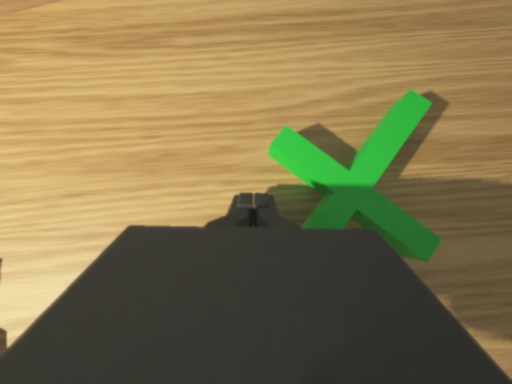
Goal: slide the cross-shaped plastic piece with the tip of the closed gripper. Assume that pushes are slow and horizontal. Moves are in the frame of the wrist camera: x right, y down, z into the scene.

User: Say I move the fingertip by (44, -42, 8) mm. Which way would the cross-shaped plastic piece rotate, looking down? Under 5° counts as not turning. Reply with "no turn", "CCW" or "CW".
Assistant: CW

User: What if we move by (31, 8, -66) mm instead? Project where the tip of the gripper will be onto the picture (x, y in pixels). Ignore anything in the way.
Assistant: (355, 257)

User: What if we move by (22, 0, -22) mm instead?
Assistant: (297, 215)
